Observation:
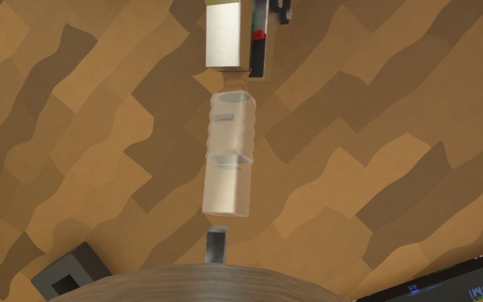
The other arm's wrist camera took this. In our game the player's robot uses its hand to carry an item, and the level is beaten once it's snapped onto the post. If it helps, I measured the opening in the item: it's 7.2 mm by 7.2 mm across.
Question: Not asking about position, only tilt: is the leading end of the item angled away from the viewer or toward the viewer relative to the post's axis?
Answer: Toward
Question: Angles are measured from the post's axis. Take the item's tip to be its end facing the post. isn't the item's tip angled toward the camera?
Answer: yes
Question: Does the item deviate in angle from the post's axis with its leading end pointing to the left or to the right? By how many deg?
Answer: 1° left
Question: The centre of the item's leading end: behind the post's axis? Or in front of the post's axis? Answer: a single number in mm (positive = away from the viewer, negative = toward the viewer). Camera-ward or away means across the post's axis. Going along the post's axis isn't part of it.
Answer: 4.3
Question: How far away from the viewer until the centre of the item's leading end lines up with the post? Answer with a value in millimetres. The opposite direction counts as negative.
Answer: -4.3
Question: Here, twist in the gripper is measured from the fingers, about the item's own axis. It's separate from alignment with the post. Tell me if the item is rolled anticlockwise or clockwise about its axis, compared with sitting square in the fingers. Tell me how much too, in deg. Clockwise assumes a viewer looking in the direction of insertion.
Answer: 1° anticlockwise
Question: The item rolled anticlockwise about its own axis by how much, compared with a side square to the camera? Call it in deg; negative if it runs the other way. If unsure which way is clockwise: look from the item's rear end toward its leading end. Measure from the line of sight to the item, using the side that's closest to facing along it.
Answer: -26
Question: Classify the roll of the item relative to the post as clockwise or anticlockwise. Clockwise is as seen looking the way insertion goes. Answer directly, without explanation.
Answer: Clockwise
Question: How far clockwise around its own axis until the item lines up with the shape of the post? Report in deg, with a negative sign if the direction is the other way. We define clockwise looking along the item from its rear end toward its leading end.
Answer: -23
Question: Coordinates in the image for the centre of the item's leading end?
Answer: (225, 214)
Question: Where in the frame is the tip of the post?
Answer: (217, 228)
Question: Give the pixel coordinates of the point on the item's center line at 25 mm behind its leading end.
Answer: (230, 145)
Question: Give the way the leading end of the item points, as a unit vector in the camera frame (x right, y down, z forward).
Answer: [-0.06, 0.97, -0.25]
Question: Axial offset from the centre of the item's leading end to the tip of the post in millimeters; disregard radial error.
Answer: 3.8 mm
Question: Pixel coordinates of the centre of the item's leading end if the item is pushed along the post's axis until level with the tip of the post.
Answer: (225, 225)
